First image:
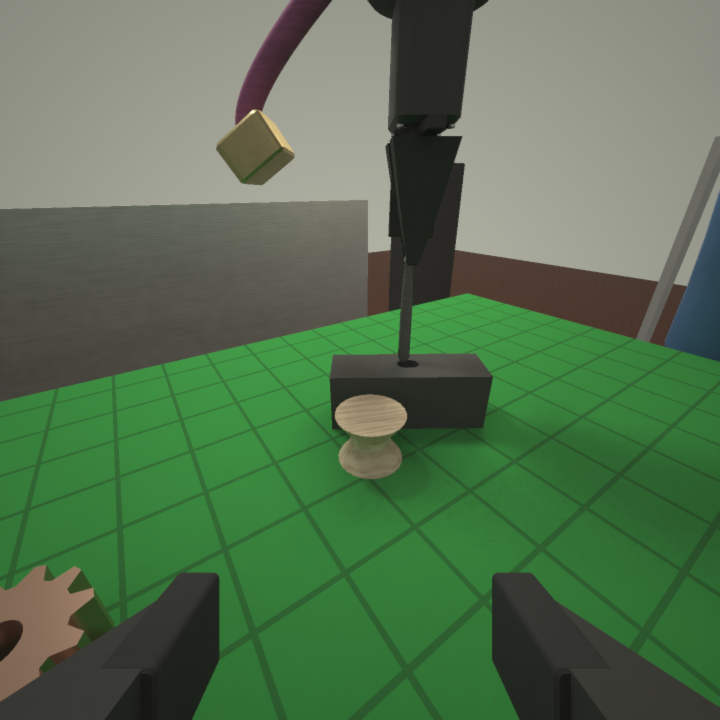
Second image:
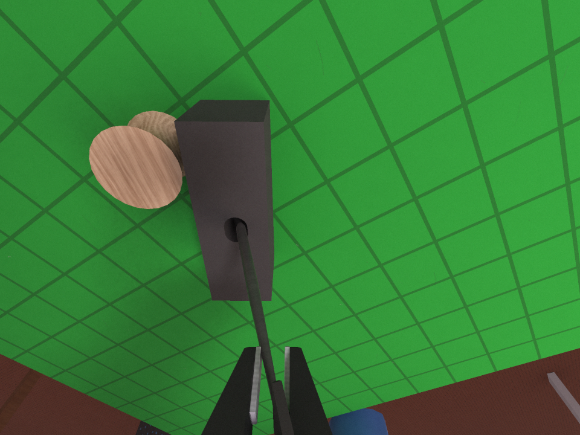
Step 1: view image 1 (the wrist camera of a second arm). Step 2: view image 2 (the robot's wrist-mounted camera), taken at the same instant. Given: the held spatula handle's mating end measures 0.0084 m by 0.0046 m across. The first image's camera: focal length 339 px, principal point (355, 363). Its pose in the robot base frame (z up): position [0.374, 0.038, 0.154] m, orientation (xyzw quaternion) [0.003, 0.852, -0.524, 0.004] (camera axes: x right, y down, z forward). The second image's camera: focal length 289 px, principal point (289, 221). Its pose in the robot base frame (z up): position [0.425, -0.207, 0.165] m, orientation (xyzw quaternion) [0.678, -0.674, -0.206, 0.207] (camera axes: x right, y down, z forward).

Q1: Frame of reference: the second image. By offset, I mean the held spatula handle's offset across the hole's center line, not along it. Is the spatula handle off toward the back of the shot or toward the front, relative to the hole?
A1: Toward the front

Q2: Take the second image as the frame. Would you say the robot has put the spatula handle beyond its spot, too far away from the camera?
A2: No

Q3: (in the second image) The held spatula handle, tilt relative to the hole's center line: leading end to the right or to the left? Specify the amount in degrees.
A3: 14.7° left

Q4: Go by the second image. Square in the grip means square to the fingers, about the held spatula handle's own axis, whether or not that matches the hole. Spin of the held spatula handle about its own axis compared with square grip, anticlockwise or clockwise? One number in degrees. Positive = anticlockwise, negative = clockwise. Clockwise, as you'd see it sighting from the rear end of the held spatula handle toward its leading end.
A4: -1.1

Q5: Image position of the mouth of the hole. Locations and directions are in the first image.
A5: (407, 363)

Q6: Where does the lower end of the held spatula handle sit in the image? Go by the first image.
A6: (403, 361)

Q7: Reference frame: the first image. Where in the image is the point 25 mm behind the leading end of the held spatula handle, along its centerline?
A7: (405, 327)

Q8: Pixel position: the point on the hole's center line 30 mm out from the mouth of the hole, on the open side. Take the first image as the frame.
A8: (410, 324)

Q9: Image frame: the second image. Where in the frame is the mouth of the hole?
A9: (236, 230)

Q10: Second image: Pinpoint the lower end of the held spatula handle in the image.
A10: (240, 226)

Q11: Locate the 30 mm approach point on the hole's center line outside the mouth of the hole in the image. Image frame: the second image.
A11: (225, 270)

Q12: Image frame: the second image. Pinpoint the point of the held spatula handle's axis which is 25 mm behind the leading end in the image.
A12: (246, 259)

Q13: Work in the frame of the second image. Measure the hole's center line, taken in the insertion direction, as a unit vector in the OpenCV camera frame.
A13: [0.00, -0.56, 0.83]

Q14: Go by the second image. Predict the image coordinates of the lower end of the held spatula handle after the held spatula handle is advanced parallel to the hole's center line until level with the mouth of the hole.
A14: (240, 225)

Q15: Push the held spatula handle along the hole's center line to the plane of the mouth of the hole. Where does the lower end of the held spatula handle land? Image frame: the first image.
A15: (403, 362)
